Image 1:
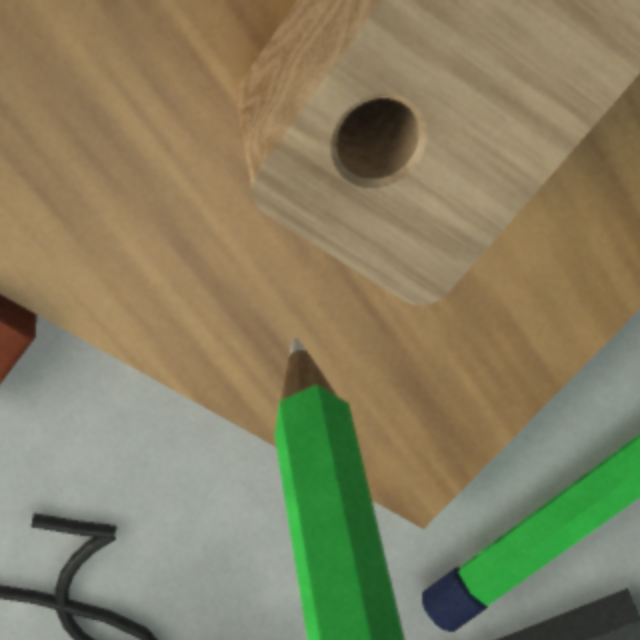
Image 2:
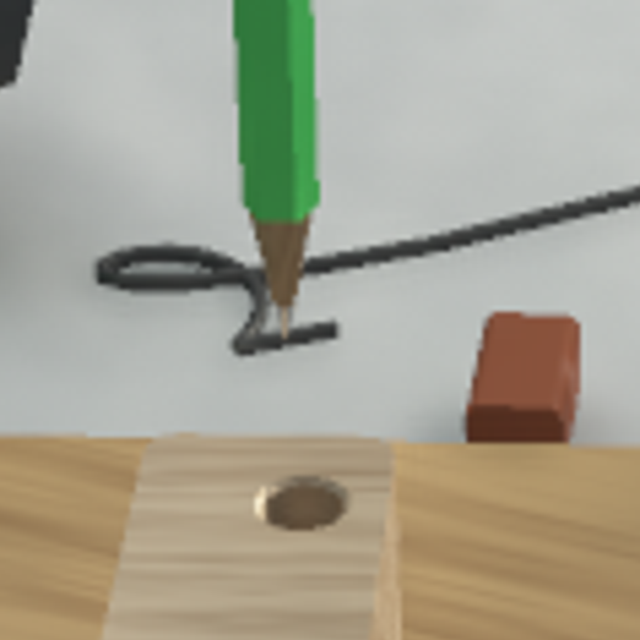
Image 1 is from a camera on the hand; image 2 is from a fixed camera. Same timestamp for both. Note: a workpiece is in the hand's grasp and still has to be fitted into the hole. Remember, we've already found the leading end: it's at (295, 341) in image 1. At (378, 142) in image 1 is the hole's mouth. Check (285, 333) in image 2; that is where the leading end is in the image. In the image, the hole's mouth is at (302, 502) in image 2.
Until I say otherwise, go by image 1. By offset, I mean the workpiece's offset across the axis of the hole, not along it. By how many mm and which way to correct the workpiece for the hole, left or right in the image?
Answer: 18 mm right
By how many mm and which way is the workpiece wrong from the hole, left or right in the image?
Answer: 18 mm left
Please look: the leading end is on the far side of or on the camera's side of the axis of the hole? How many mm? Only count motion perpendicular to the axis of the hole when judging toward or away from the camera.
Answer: far side, 20 mm
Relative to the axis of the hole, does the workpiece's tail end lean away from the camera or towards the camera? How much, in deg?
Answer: towards, 1.2°
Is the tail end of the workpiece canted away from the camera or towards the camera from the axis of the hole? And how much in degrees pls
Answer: towards, 1.2°
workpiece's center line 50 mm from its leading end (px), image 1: (336, 544)
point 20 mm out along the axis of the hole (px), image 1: (400, 206)
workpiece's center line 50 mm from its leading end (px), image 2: (273, 25)
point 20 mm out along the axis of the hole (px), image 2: (296, 381)
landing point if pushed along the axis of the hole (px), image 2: (288, 397)
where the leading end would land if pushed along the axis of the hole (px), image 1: (288, 304)
